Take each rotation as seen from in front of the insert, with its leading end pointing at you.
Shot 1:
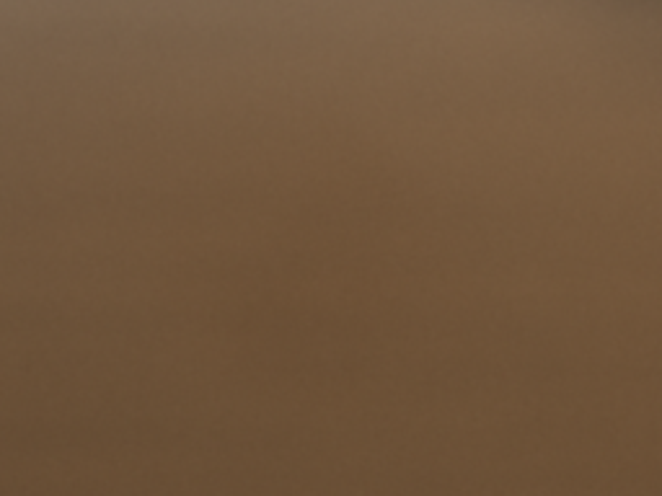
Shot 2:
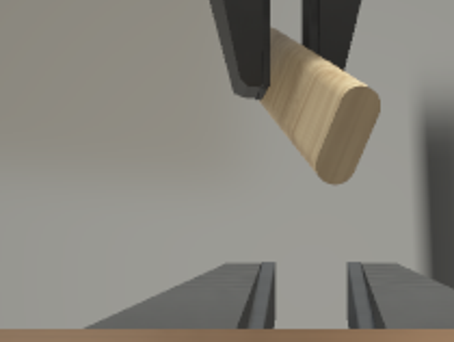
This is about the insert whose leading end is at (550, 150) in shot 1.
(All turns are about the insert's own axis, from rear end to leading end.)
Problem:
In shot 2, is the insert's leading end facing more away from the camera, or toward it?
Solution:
toward

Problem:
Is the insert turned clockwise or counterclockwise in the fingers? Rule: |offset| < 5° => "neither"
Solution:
clockwise
